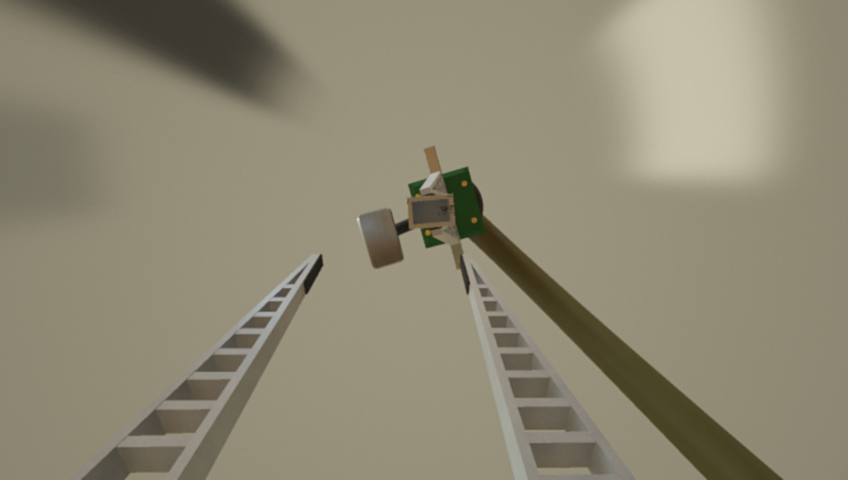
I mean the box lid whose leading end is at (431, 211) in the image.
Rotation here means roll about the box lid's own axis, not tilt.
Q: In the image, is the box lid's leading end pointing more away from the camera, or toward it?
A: toward

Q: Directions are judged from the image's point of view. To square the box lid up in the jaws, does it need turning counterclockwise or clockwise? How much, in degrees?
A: counterclockwise, 11°

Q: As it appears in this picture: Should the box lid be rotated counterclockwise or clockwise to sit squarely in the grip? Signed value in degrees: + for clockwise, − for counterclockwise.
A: -11

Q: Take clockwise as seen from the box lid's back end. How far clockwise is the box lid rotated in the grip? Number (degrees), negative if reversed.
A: -11
